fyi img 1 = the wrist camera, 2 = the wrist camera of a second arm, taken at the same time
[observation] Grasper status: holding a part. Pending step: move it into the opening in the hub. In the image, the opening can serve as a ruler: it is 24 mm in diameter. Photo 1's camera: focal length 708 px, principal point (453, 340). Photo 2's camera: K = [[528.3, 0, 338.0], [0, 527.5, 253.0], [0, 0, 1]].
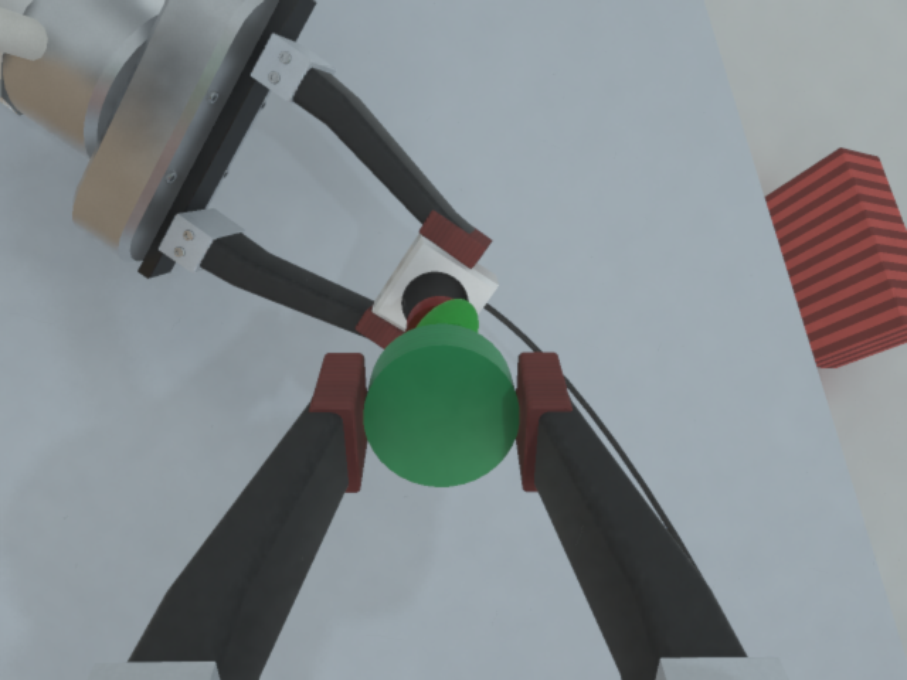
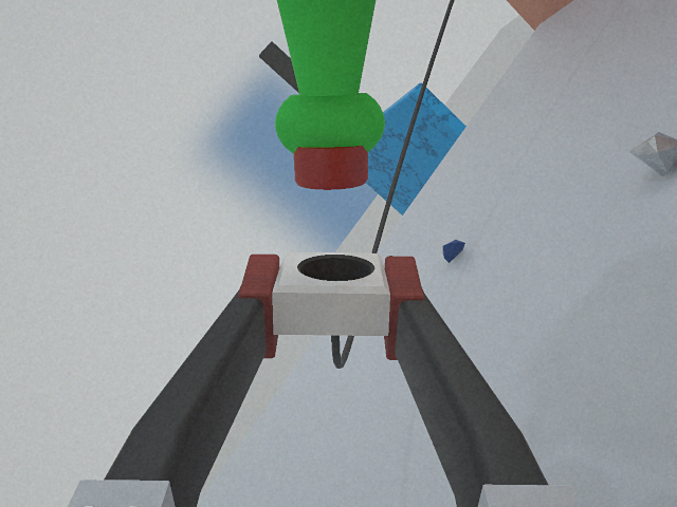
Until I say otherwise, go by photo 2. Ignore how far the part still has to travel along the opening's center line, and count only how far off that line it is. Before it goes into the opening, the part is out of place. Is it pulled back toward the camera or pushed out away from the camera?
Pushed out
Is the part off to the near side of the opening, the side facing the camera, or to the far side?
far
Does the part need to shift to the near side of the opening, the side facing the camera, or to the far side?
near
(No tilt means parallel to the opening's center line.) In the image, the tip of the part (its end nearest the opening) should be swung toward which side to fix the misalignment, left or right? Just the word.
left
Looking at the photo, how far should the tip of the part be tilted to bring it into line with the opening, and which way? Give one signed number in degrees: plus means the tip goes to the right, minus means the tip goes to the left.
-2°
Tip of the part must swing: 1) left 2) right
1
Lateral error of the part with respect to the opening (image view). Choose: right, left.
Left
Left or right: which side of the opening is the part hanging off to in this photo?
left
